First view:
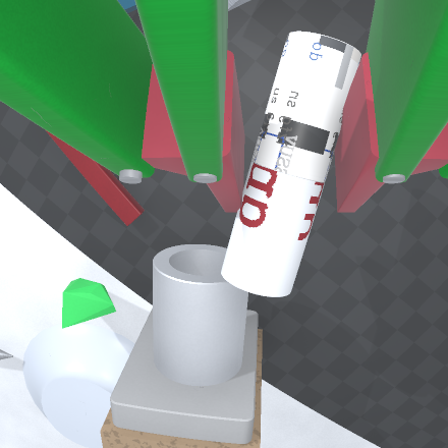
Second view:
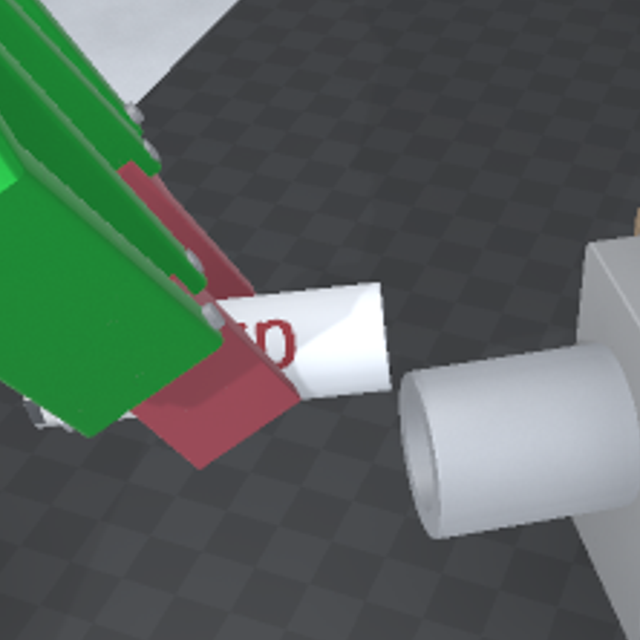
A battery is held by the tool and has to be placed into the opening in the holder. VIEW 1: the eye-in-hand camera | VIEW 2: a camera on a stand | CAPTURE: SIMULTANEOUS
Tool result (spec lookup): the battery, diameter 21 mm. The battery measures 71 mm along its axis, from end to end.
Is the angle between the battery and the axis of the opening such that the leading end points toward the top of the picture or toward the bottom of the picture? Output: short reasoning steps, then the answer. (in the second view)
Leading end at (387, 335)
20 mm back along its center line: (285, 346)
If it were straight, that would be at (286, 350)
The difference has a component of 5.0 px toward the top of the picture
At about 5.17 px/mm, that's 5.0 / 5.17 = 1.0 mm
Its tail end leans asin(1.0 / 20) = 3° that way, so its leading end points toward the bottom of the picture
So: down

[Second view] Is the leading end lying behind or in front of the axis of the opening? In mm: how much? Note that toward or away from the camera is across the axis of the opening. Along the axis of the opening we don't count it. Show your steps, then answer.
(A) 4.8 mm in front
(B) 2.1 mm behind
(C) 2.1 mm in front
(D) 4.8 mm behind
The second view: leading end at (387, 335), opening at (419, 455)
The first view: leading end at (255, 282), opening at (201, 261)
Let g be the gap along the axis, d the offset away from the second view's camera, and s the offset downward in the second view
s ≈ -23.5 mm
In the second view it looks 2.2 mm out along the axis: 0.98 g + 0.19 d + 0.01 s = 2.2
In the first view it looks 15.8 mm across the axis (right is positive): 0.8 d - 0.6 s = 15.8
Solving: g = 2.1 mm, d = 2.1 mm
So: B

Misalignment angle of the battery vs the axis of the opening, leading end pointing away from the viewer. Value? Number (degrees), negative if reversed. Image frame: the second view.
-11
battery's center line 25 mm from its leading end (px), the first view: (280, 199)
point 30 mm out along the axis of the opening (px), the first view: (207, 170)
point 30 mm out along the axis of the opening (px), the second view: (264, 480)
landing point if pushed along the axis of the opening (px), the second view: (397, 334)
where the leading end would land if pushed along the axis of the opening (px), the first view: (255, 288)

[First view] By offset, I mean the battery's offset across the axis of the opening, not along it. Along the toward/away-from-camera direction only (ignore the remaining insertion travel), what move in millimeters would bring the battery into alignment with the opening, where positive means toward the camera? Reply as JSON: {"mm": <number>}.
{"mm": -16.5}

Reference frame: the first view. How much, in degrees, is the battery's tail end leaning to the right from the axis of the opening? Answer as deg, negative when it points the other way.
10

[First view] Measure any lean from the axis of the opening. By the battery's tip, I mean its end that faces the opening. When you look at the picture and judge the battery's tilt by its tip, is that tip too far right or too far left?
The tip is too far left.
